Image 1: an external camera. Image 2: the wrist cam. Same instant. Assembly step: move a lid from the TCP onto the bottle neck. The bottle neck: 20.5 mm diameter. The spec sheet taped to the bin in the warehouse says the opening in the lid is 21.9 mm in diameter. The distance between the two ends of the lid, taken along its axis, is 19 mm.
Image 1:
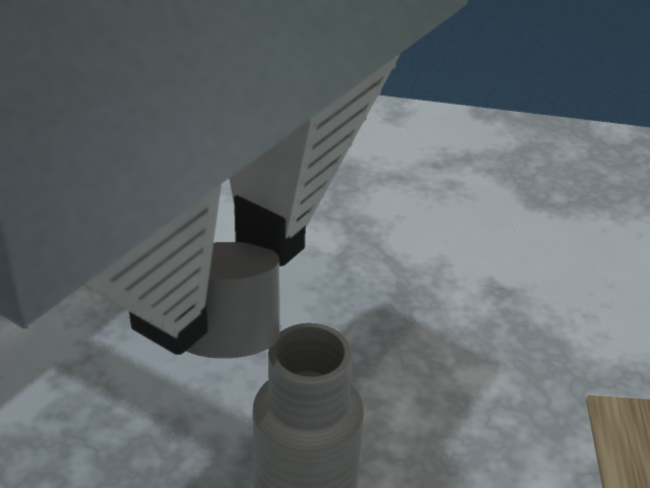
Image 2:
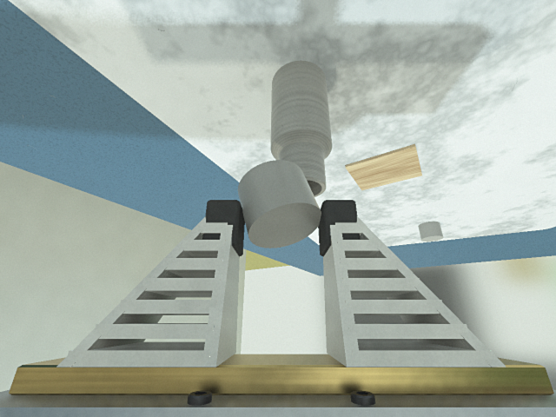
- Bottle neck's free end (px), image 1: (310, 351)
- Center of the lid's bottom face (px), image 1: (226, 335)
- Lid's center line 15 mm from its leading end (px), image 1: (225, 276)
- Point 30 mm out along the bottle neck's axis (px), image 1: (313, 258)
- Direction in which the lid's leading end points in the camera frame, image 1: [-0.01, 0.94, 0.33]
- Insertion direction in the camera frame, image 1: [-0.03, 0.77, 0.64]
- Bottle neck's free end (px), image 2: (302, 189)
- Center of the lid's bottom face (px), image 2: (271, 185)
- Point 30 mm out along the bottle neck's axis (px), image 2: (305, 257)
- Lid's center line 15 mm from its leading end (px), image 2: (282, 217)
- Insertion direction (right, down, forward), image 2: [0.00, -0.92, 0.39]
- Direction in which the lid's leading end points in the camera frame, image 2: [-0.27, -0.78, 0.57]
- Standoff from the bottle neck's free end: 6.4 mm
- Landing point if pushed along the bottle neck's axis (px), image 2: (271, 170)
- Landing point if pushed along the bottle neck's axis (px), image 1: (227, 354)

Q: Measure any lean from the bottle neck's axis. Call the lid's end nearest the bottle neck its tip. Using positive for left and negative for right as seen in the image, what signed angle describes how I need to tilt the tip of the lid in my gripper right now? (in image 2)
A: -16.3°

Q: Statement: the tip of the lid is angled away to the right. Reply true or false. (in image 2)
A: false

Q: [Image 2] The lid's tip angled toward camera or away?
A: away

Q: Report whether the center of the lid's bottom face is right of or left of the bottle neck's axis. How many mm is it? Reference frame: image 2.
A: Left, 12.5 mm

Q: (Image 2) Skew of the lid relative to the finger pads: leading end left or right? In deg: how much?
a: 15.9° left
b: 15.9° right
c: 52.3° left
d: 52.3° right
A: a

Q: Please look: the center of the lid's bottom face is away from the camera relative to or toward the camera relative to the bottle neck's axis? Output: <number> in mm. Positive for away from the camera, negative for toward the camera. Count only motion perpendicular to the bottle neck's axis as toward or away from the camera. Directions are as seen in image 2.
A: -15.7

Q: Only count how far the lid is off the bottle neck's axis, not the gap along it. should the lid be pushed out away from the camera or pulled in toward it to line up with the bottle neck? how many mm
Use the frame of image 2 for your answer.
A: pushed out away from the camera, 15.7 mm

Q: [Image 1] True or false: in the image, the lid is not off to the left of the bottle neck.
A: False
